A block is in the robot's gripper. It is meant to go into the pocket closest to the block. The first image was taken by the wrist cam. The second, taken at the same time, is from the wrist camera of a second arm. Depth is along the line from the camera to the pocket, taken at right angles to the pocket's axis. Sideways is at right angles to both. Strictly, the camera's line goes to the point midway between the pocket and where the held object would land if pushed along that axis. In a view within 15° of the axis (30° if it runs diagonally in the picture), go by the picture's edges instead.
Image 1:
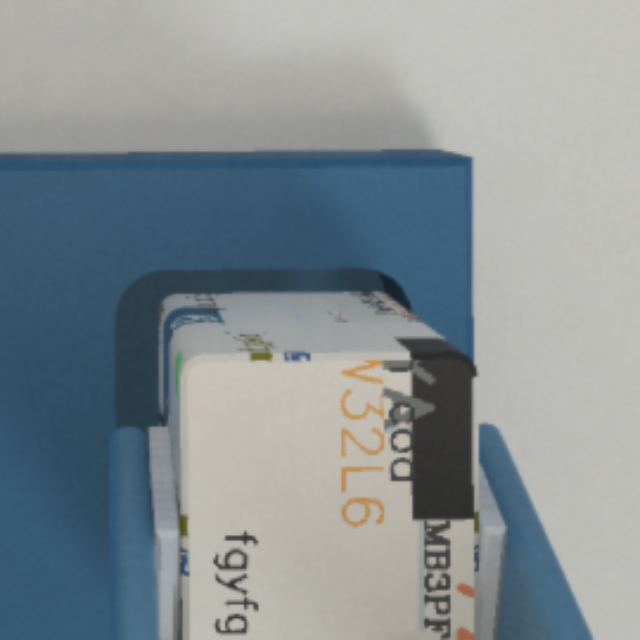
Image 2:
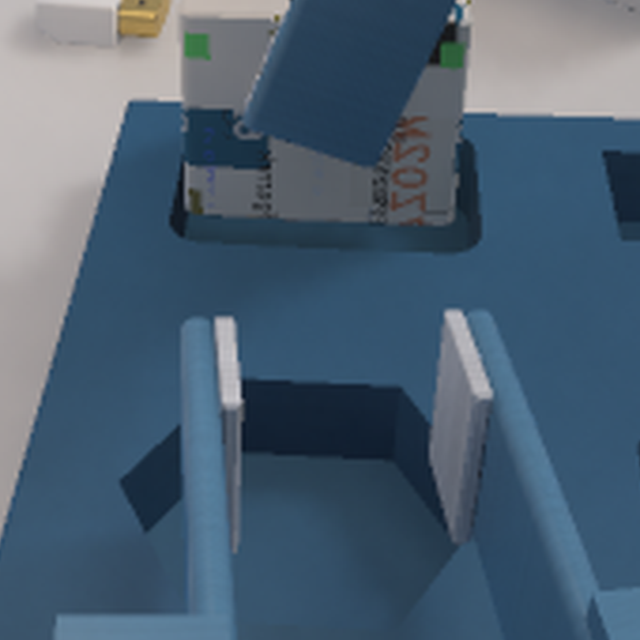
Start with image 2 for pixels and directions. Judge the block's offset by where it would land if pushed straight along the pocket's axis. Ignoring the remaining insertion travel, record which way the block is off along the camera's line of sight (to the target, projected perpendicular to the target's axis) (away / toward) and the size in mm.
Away, 1.3 mm
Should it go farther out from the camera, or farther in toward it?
Farther in toward the camera, 1.3 mm.
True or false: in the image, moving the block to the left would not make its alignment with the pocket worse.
False
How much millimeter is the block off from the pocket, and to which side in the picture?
1.1 mm to the left
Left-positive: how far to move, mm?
-1.1 mm
